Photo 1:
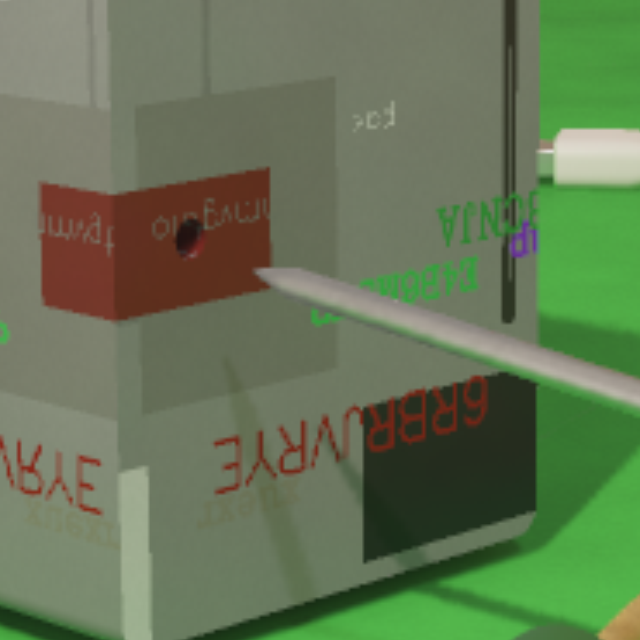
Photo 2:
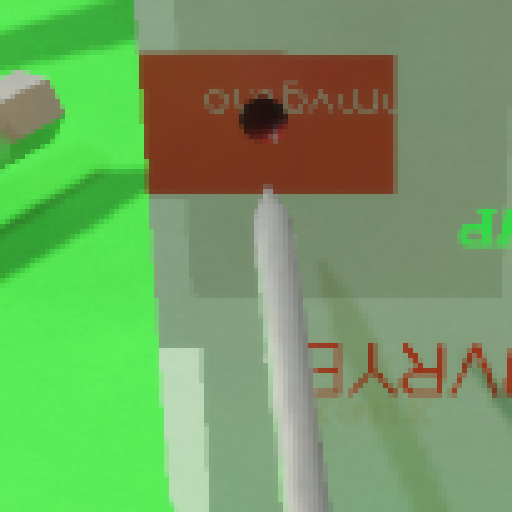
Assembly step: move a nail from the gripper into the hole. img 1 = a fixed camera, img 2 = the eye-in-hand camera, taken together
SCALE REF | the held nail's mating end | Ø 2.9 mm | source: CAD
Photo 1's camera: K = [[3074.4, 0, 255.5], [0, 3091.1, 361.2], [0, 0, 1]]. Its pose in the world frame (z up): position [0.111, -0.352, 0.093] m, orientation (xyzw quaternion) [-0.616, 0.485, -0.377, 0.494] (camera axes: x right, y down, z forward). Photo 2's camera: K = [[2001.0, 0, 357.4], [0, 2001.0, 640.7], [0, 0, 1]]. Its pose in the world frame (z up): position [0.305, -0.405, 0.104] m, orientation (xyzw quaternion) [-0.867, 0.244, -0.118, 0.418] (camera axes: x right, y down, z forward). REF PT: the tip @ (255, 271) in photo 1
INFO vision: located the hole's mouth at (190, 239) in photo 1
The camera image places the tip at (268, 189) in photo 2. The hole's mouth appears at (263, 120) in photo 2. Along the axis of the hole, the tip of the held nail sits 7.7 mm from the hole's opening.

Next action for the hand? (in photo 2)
Swing the nail's tail end 7.1° to the left and 7.0° toward the viewer, pivoting on its tip. Shift the nail 0.9 mm to the left and 1.9 mm toward the viewer. Then push it straight in.
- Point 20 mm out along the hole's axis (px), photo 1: (348, 268)
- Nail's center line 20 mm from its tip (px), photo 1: (434, 330)
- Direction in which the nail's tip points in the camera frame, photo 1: [-0.76, -0.27, 0.59]
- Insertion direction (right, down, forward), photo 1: [-0.69, -0.16, 0.71]
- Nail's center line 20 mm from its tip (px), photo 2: (288, 358)
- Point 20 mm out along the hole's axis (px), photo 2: (250, 242)
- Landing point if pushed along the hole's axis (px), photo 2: (273, 144)
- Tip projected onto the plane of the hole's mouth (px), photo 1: (196, 259)
